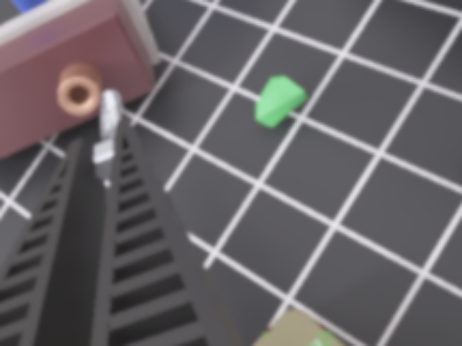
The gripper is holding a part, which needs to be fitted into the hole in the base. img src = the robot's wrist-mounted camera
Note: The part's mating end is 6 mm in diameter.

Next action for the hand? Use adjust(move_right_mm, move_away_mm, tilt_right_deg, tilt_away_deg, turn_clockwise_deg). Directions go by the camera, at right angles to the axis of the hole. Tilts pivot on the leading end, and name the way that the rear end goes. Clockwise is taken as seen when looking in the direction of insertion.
adjust(-9.8, 6.9, -1, -7, 0)
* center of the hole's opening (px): (79, 97)
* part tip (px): (110, 98)
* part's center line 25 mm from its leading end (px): (111, 152)
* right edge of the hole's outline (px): (90, 97)
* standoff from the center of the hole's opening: 13 mm
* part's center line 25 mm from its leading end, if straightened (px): (111, 142)
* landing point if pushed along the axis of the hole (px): (110, 79)
